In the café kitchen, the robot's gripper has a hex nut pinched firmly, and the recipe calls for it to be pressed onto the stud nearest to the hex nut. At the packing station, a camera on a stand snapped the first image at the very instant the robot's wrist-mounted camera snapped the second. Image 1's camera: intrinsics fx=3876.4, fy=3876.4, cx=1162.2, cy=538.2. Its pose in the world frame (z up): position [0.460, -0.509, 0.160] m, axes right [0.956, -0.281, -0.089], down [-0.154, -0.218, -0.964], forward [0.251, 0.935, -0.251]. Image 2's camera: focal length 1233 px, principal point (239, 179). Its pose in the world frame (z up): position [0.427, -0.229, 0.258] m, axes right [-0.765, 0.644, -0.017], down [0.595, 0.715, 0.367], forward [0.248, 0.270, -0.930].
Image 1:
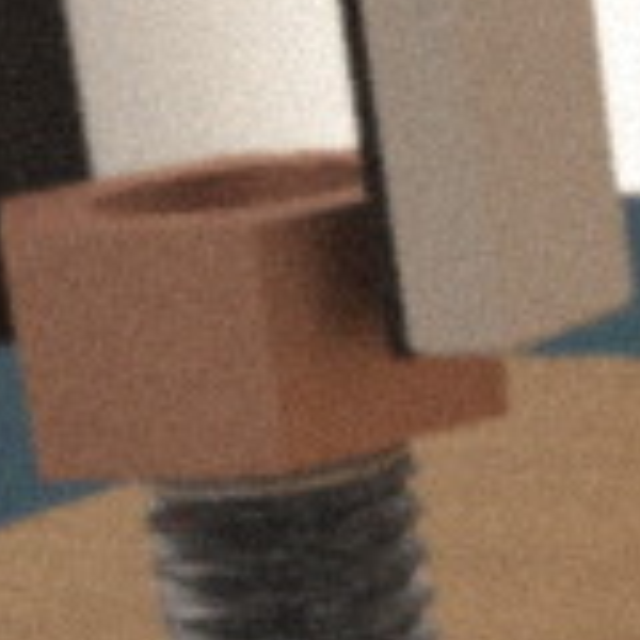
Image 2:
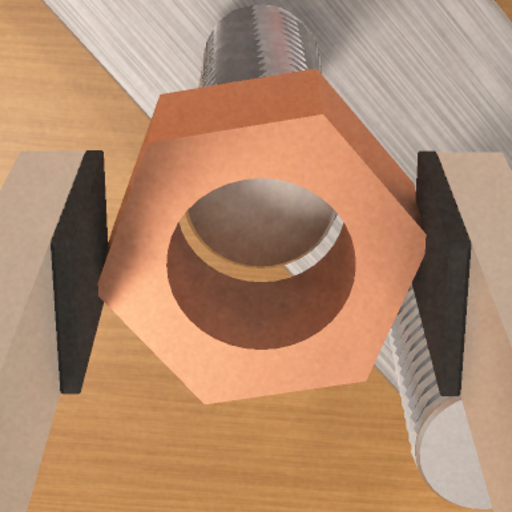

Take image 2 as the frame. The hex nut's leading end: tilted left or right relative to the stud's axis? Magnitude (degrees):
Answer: 0 degrees
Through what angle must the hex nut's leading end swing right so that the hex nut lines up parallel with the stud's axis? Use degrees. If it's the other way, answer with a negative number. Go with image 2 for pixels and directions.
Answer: 0
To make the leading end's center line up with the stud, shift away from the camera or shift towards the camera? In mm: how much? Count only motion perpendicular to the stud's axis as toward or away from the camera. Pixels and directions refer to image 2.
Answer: 0 mm
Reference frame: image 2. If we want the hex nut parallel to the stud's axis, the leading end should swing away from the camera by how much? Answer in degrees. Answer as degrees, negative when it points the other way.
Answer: 0
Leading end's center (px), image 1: (270, 422)
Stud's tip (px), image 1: (275, 449)
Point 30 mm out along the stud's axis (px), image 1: (222, 102)
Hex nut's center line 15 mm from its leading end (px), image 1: (244, 250)
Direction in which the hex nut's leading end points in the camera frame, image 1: [0.09, 0.96, 0.25]
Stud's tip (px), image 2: (260, 199)
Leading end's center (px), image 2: (261, 205)
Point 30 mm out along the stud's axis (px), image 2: (260, 291)
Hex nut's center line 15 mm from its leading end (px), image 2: (261, 249)
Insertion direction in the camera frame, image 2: [0.02, -0.37, 0.93]
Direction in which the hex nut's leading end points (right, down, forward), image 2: [0.02, -0.37, 0.93]
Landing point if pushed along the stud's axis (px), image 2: (261, 199)
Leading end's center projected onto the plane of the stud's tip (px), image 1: (274, 449)
